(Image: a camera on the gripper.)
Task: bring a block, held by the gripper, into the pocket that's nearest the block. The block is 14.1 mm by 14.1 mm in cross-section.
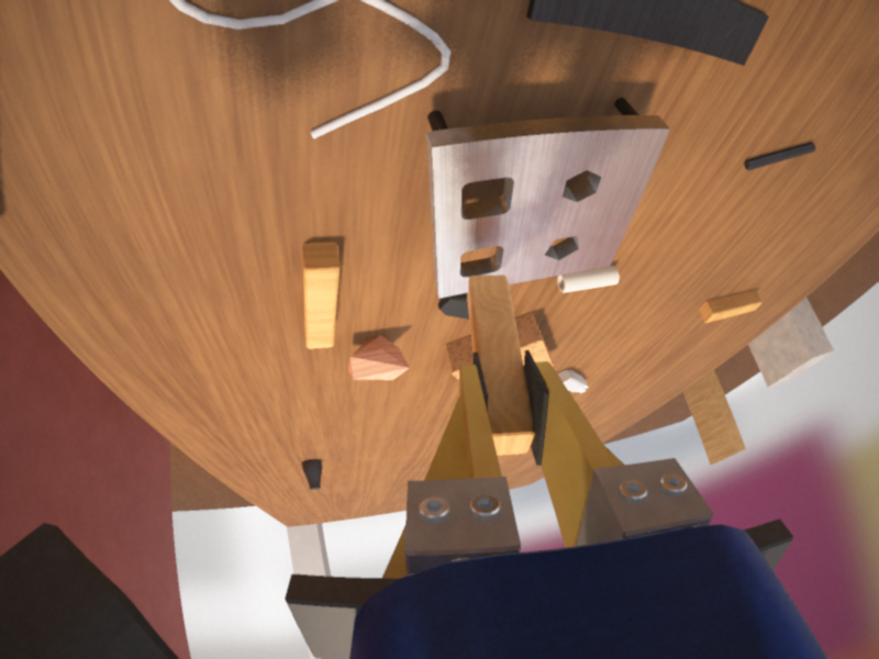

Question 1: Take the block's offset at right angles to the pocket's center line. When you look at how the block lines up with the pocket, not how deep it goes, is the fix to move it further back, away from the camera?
No

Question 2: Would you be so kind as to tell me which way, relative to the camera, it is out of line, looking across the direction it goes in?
Away from the camera

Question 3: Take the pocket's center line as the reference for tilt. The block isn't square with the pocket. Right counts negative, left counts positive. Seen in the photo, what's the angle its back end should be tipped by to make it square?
-7°

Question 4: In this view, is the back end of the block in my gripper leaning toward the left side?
Yes

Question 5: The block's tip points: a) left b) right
b

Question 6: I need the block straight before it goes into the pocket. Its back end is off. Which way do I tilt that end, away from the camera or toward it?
Away from the camera.

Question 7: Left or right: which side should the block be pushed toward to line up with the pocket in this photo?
right
